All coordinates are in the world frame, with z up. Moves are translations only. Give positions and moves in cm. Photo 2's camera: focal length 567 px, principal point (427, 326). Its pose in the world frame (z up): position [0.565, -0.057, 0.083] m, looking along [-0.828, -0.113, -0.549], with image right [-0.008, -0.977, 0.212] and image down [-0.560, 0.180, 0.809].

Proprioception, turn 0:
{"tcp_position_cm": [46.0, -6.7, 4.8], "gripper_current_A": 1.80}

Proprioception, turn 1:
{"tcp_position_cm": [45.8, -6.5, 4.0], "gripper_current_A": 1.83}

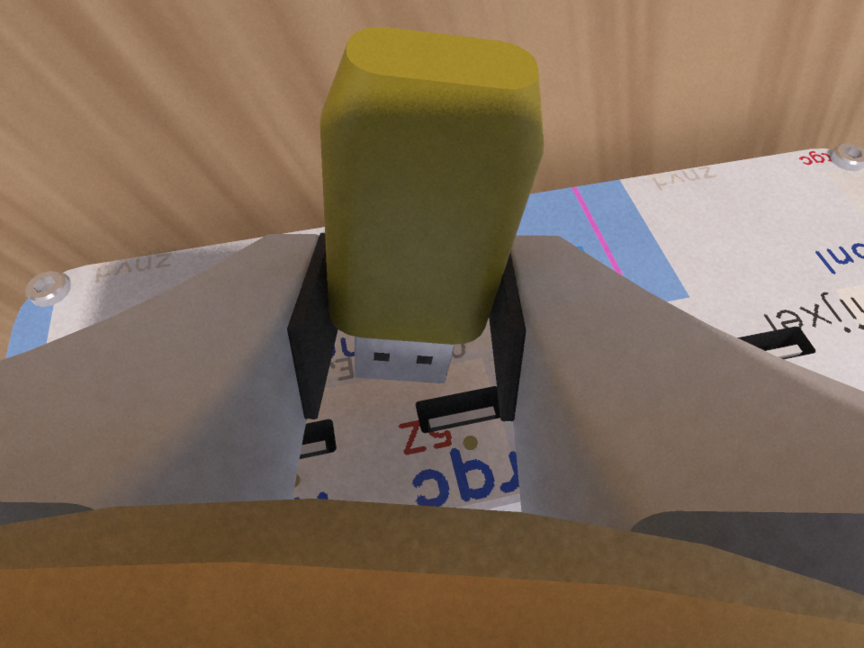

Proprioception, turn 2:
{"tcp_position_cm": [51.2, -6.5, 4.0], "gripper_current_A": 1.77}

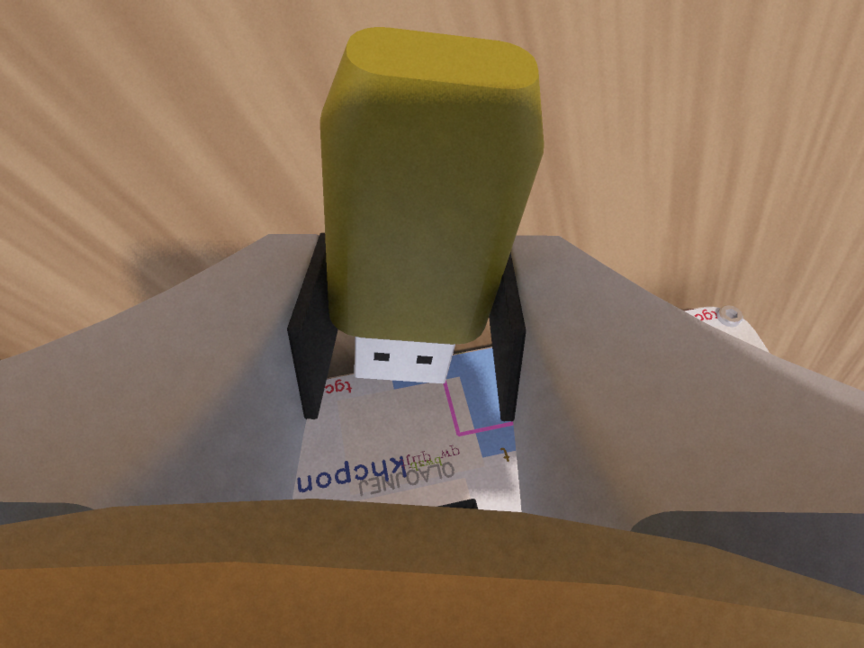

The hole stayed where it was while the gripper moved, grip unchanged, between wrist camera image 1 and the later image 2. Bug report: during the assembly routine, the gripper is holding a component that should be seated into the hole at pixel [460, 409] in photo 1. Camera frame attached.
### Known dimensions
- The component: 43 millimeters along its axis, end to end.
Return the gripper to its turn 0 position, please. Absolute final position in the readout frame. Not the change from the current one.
[46.0, -6.7, 4.8]
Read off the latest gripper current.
1.77 A
